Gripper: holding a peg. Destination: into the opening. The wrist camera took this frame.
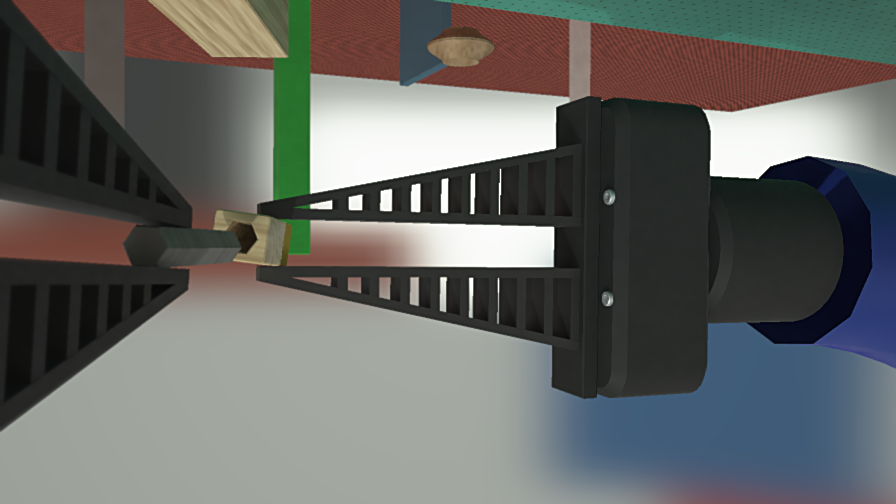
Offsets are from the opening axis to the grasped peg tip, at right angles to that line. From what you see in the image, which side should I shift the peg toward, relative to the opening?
The right
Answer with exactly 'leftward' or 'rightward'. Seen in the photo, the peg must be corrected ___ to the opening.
rightward
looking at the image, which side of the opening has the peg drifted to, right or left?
left
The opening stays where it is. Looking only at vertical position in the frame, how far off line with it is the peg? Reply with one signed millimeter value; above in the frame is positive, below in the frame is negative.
-3.0 mm
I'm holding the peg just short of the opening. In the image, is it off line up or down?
down
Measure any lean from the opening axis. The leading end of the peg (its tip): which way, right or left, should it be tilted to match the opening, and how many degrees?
Left, 1.7°
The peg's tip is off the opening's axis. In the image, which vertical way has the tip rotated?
Up
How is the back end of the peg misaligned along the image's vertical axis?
Tilted down
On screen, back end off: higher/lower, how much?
Lower, 2.7°
